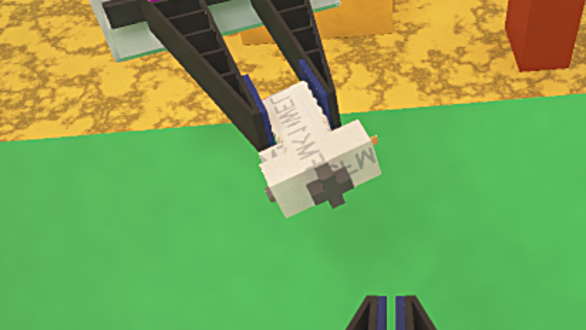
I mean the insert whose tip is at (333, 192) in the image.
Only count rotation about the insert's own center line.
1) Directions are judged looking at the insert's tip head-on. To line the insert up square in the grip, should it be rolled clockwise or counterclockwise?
Clockwise
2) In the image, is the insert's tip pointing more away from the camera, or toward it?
Toward
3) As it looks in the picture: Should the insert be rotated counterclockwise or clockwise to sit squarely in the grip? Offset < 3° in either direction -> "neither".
Clockwise
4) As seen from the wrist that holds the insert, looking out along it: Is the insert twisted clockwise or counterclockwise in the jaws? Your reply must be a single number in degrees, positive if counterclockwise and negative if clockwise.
-10
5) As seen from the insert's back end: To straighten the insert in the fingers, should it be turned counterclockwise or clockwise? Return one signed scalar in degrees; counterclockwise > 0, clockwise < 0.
10
